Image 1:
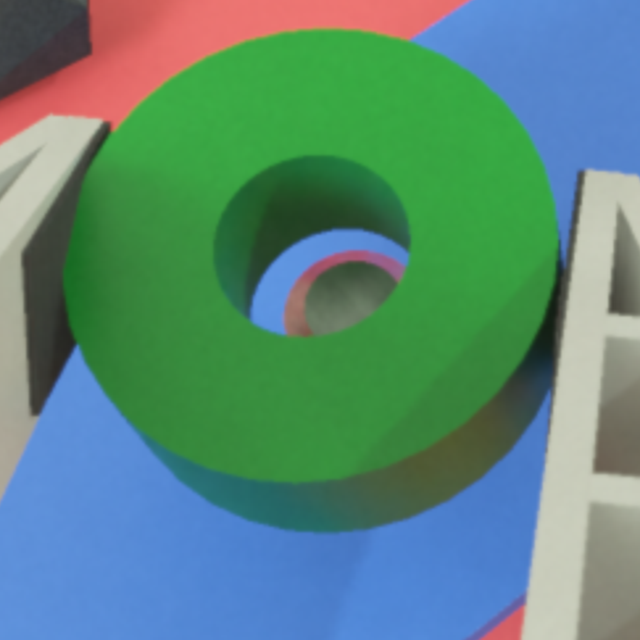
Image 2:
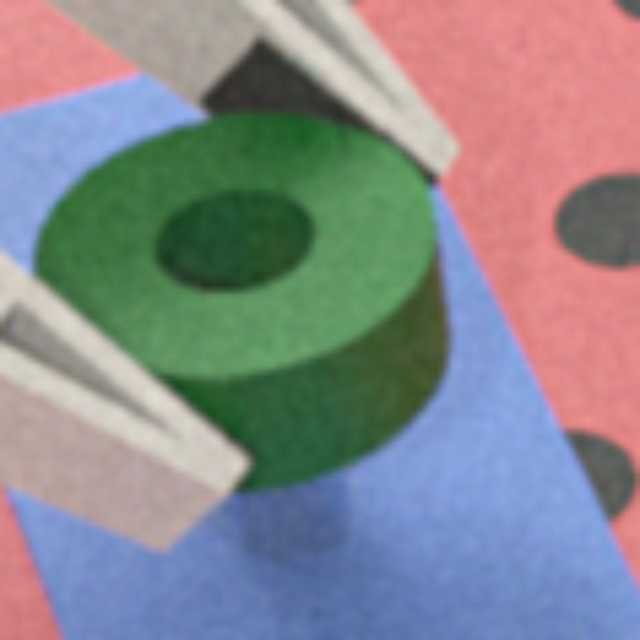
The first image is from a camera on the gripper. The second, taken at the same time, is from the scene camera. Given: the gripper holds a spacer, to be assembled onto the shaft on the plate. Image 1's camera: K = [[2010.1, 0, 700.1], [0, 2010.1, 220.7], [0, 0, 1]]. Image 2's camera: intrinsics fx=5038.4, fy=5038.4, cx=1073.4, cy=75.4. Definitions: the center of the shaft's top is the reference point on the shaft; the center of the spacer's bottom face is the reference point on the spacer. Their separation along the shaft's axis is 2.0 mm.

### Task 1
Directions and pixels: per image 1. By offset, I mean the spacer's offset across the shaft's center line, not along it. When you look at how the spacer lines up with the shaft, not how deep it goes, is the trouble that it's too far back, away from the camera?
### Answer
No
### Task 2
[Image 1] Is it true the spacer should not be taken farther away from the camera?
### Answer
No
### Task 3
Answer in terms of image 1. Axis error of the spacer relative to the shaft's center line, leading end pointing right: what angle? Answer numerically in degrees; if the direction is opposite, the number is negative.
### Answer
5
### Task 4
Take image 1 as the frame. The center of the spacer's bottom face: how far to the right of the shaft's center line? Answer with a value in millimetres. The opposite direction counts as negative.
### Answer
-1.2
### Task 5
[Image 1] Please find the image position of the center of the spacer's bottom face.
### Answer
(341, 313)
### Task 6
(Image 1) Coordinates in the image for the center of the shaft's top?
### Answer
(354, 305)
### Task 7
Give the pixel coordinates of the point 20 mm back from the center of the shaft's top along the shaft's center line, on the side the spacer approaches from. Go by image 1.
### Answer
(337, 205)
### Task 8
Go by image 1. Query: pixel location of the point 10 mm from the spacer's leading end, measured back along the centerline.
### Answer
(323, 271)
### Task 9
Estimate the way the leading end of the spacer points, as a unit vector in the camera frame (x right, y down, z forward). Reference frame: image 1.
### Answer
[-0.01, 0.39, 0.92]
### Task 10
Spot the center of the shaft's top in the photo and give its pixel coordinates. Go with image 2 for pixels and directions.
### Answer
(268, 382)
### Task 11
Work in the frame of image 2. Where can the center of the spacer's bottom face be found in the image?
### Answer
(255, 359)
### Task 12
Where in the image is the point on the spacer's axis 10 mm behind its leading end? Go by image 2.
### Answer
(242, 285)
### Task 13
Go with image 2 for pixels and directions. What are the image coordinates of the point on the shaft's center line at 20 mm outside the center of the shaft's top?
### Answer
(248, 244)
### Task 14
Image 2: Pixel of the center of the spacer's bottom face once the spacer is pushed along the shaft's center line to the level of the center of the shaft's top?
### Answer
(257, 372)
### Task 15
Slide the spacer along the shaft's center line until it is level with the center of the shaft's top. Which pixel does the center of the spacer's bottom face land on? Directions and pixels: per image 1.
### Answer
(343, 321)
